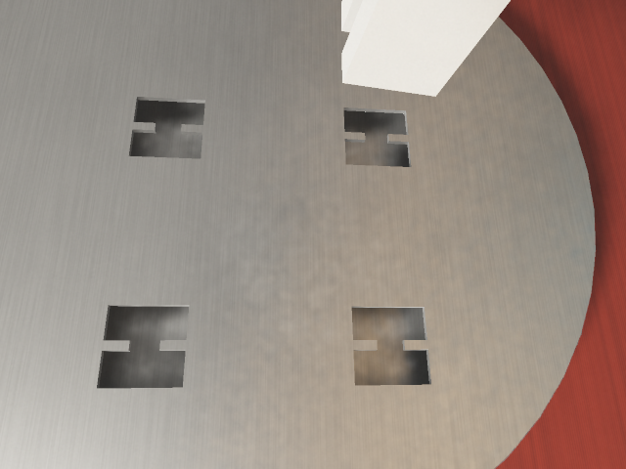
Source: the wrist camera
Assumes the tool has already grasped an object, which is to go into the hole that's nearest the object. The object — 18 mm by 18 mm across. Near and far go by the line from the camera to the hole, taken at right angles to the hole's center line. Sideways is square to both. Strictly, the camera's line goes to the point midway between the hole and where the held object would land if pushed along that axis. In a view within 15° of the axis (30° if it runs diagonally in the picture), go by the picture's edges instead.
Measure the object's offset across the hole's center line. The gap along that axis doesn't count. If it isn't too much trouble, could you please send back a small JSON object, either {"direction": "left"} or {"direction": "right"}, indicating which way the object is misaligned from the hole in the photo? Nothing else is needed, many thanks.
{"direction": "left"}
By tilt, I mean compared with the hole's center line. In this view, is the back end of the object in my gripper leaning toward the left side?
No
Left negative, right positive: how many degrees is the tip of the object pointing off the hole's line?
-6°
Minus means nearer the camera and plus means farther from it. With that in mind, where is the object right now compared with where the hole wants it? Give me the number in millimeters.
-18 mm
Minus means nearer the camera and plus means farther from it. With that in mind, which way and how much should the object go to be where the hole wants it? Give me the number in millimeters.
+18 mm
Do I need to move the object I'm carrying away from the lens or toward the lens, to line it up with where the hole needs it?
I need to move it away from the lens.
